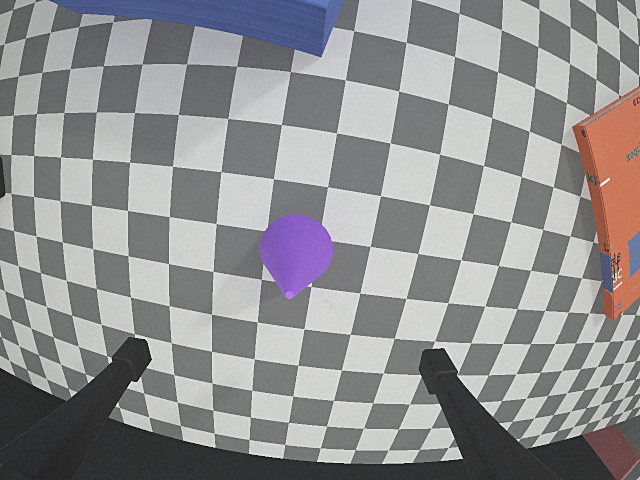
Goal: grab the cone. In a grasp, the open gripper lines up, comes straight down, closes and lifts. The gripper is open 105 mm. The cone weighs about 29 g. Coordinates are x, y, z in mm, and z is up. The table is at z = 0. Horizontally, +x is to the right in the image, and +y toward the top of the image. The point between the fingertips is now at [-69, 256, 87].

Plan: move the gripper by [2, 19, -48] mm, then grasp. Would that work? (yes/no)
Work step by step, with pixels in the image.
Open fingertips: [187, 263] and [400, 268]
Their height above the table: 39 mm
Way in: clear.
The fingers overlap it by 22 mm from their tips.
Width at the pads: 17 mm
Once gripped, the pads press on it about 20° from head-on.
Weight: about 29 g
Center of mass: [294, 259], 4 mm horizontally from the middle of where it's gripped
The pads can hold that.
Answer: yes

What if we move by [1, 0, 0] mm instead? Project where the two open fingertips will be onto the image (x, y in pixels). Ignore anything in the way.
[151, 350] and [422, 359]
